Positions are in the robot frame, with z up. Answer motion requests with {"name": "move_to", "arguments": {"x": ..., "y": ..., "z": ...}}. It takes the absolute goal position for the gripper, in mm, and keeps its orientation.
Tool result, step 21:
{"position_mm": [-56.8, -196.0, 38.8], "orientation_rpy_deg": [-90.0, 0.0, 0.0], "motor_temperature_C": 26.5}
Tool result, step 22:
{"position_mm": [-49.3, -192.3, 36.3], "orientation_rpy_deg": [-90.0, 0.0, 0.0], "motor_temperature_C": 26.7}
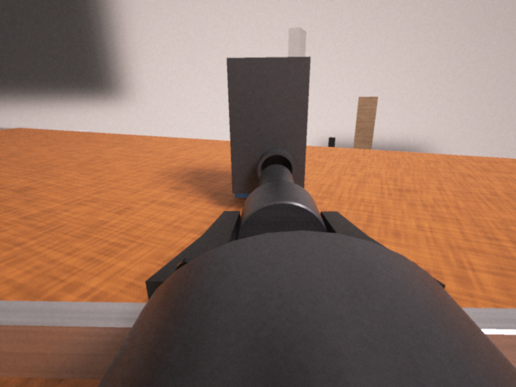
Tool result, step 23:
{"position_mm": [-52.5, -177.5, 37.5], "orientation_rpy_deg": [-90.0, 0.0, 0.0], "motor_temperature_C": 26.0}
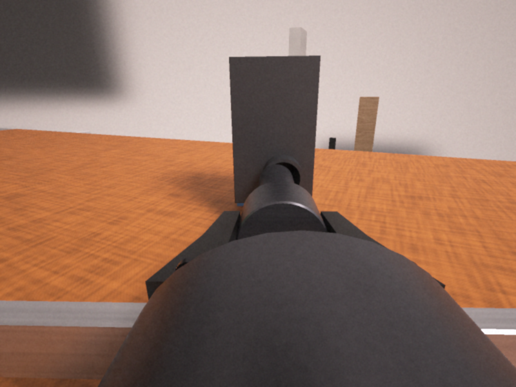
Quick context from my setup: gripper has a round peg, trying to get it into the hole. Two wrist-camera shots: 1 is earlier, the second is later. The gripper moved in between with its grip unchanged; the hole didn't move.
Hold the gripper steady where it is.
{"name": "move_to", "arguments": {"x": -52.5, "y": -177.5, "z": 37.5}}
